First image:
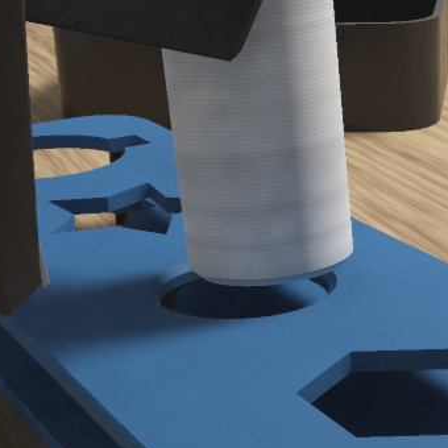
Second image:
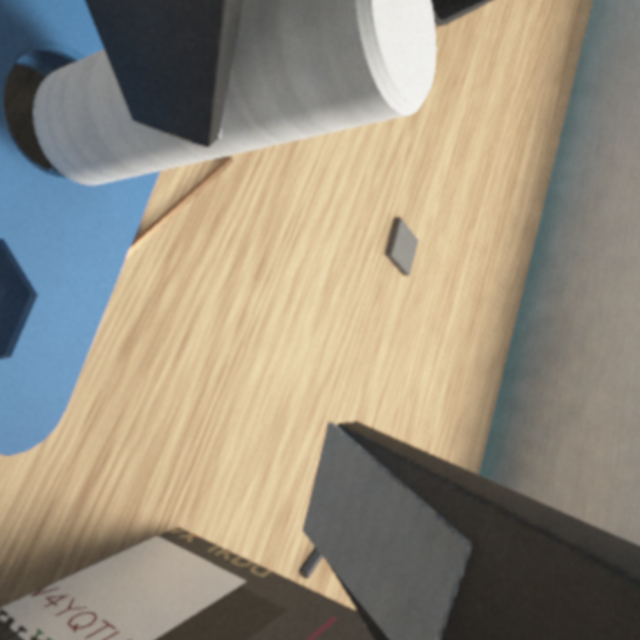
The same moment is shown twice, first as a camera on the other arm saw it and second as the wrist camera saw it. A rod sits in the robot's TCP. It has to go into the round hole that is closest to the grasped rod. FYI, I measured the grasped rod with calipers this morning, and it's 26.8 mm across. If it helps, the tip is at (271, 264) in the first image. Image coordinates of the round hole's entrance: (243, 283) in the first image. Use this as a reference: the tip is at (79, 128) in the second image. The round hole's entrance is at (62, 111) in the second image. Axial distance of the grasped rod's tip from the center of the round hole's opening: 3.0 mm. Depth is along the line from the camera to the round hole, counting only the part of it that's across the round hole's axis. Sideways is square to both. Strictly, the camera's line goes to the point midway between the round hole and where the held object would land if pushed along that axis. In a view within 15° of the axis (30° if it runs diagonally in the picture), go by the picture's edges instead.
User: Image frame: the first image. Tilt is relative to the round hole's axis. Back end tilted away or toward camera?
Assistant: away
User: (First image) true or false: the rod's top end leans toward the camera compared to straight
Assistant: false
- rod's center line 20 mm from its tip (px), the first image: (259, 142)
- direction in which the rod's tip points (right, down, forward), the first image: [0.09, 0.94, 0.33]
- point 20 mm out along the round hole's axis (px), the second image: (115, 98)
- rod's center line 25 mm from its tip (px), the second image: (153, 104)
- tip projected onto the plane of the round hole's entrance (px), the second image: (72, 130)
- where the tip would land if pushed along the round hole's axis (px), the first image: (272, 282)
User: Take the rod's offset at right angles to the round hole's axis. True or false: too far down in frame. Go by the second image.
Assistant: True
